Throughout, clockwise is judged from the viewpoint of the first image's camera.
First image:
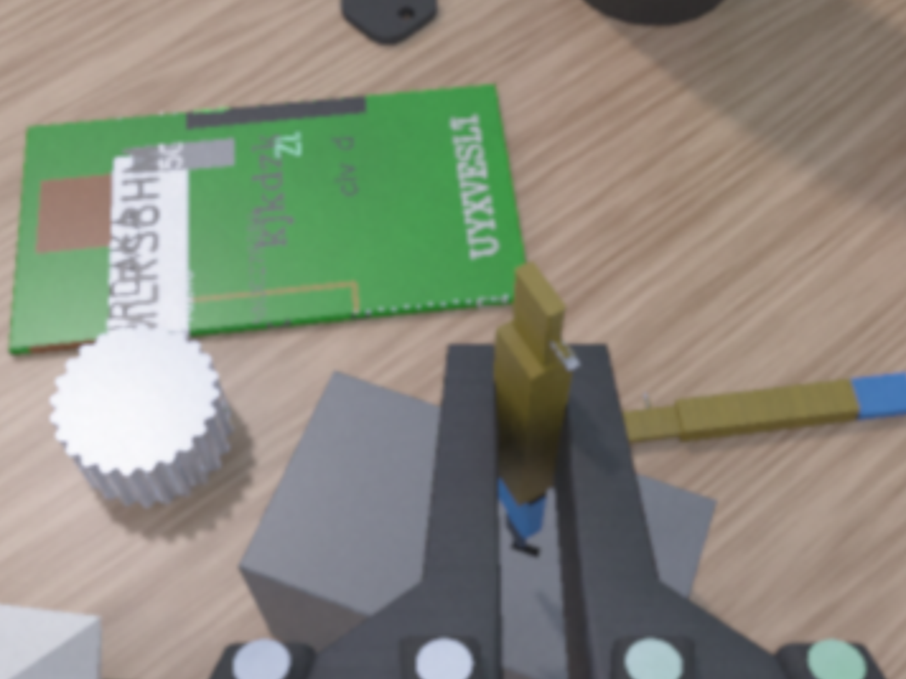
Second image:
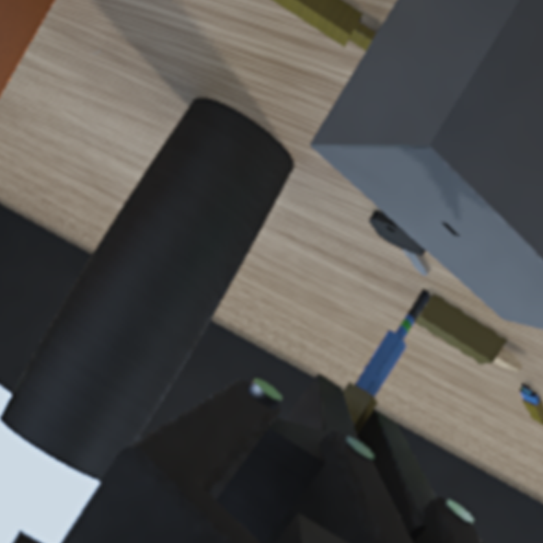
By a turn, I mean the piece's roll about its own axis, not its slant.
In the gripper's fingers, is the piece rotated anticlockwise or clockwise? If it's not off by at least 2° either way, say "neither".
anticlockwise
